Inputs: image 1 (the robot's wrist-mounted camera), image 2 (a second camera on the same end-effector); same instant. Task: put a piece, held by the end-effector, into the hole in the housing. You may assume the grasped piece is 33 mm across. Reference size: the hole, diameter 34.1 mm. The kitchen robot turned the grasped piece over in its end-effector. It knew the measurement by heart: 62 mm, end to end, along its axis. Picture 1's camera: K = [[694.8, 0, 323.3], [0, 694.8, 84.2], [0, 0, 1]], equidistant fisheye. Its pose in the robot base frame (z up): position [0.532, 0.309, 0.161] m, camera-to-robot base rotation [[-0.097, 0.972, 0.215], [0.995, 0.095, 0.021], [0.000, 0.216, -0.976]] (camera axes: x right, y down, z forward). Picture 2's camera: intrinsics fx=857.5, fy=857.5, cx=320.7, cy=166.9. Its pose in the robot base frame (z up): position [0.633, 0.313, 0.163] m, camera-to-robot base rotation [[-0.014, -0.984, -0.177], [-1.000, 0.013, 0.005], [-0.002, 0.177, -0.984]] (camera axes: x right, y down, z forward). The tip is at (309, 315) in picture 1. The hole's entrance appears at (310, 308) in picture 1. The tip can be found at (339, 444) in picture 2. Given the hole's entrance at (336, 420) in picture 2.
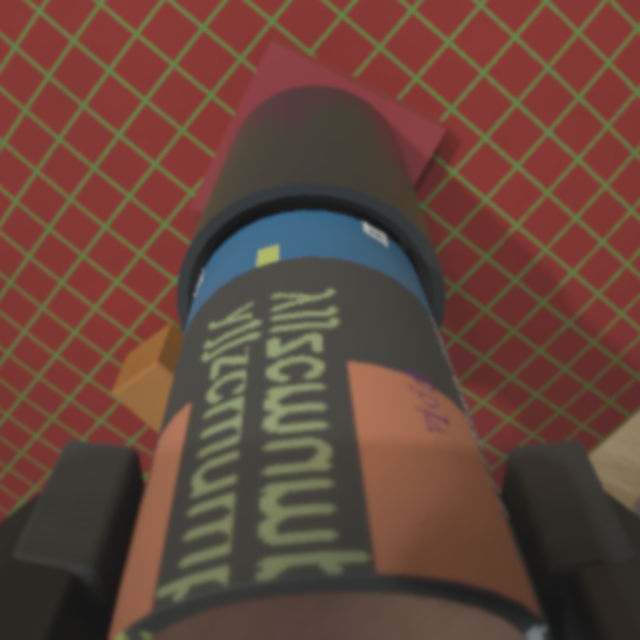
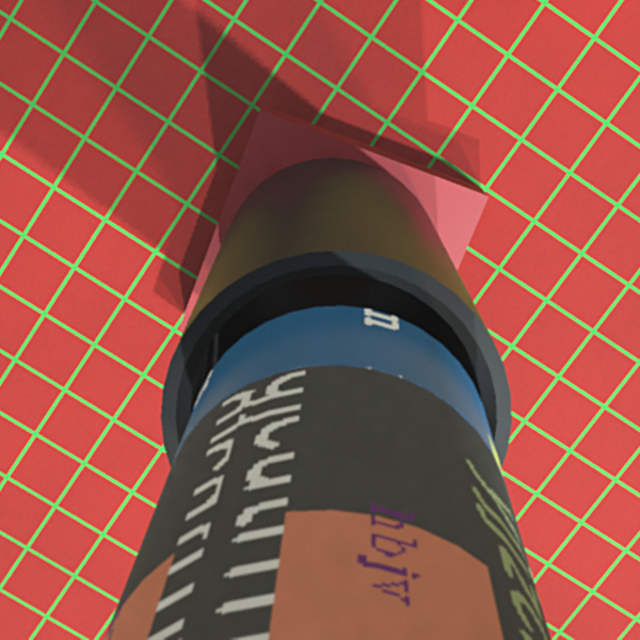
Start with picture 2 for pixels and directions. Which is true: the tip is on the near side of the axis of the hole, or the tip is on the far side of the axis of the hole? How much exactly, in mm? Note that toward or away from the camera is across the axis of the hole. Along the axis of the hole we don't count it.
1 mm to the far side
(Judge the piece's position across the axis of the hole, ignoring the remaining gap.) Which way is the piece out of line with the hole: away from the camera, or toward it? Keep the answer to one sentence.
It is out of line away from the camera.
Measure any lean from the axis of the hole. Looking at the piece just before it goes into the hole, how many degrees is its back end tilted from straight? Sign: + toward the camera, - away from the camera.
-2°
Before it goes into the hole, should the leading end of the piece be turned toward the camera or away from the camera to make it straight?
away
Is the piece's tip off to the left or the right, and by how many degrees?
The right, 2°
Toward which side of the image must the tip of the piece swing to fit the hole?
Left
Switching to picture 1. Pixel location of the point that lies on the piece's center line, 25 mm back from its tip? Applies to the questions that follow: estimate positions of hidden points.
(314, 422)
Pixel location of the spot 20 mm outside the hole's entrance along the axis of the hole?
(307, 389)
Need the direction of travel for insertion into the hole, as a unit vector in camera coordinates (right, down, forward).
[0.00, -0.22, 0.98]
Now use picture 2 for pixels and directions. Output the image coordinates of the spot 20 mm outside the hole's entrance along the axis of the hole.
(339, 521)
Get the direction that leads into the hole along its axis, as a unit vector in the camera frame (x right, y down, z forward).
[0.00, -0.18, 0.98]
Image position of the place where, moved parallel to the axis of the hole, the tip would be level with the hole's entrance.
(338, 428)
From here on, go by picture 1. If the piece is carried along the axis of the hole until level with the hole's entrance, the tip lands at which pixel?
(309, 302)
